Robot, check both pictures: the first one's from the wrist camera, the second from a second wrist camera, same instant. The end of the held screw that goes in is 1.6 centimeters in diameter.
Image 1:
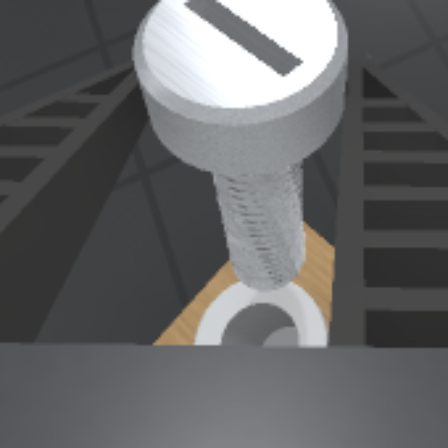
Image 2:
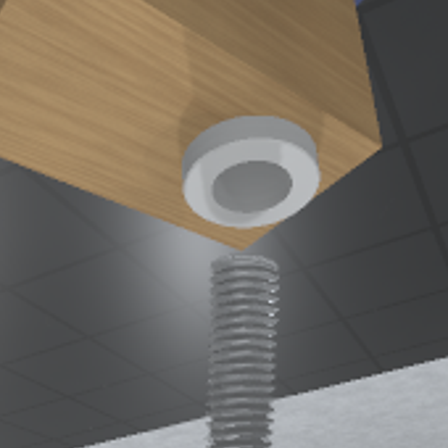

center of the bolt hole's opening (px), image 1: (259, 344)
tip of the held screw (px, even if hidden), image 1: (268, 257)
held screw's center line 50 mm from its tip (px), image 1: (251, 116)
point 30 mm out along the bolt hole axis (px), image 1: (225, 326)
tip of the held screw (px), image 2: (244, 264)
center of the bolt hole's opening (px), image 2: (251, 188)
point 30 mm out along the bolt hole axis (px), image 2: (266, 314)
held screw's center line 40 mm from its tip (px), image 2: (239, 438)
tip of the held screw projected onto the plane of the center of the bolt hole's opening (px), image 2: (241, 234)
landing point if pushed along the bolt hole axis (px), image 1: (274, 264)

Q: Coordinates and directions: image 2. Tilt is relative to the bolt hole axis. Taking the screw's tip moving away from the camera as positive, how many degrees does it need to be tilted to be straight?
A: 14°

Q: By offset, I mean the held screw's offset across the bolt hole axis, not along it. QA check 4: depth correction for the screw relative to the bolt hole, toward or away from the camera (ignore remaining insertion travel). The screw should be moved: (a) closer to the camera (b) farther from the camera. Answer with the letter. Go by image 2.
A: a

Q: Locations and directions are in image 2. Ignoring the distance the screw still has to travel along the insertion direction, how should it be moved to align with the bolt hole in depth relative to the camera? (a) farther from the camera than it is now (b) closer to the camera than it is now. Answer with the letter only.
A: b

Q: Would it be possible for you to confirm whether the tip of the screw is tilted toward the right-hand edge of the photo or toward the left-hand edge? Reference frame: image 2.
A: It is tilted toward the right-hand edge.

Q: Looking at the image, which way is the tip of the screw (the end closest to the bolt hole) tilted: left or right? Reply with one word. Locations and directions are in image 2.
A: right
